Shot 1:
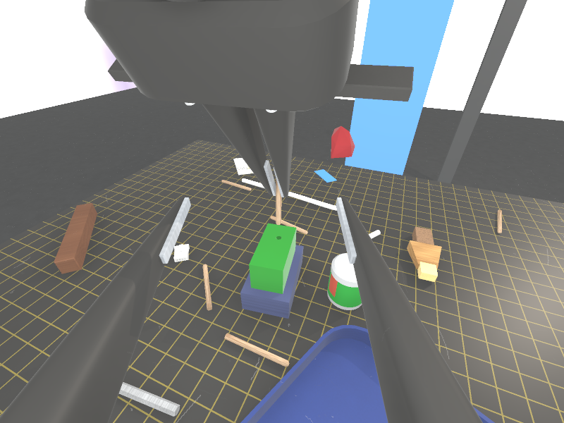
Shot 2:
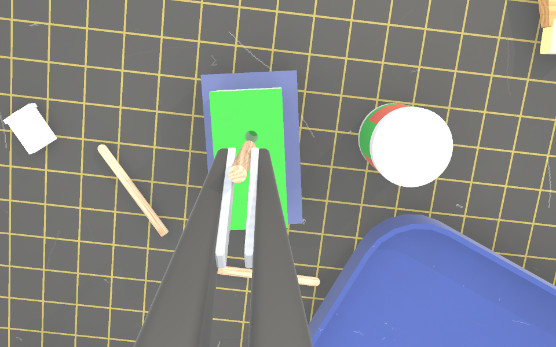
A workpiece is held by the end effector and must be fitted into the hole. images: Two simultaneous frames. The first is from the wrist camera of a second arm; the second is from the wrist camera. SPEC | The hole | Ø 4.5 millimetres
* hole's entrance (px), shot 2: [251, 137]
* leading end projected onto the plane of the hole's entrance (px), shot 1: [278, 238]

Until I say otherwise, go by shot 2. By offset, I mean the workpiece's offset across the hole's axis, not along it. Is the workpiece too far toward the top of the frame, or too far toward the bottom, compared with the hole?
Too far toward the bottom
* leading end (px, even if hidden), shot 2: [249, 146]
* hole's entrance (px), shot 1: [278, 237]
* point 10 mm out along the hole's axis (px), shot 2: [249, 140]
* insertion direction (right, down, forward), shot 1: [-0.01, 0.82, 0.58]
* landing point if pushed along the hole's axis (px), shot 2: [251, 140]
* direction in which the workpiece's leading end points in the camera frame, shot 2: [0.00, -0.18, 0.98]
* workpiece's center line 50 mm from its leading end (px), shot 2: [238, 173]
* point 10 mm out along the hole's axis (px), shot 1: [278, 228]
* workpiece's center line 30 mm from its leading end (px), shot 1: [278, 192]
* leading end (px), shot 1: [278, 224]

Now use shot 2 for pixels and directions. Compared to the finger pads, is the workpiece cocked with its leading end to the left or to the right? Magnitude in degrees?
0 degrees

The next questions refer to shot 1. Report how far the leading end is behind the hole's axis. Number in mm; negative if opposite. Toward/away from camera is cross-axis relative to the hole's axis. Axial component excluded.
-1

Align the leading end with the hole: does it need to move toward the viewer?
no
